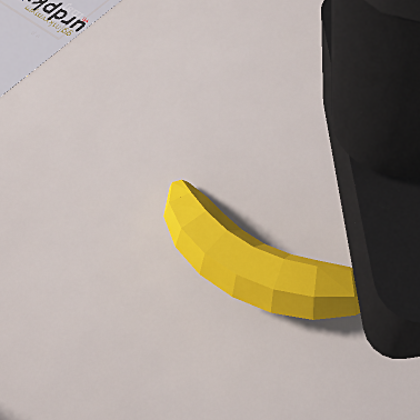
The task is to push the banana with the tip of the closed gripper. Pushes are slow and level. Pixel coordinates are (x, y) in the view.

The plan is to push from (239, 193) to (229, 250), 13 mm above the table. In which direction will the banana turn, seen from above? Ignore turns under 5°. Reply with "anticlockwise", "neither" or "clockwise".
anticlockwise
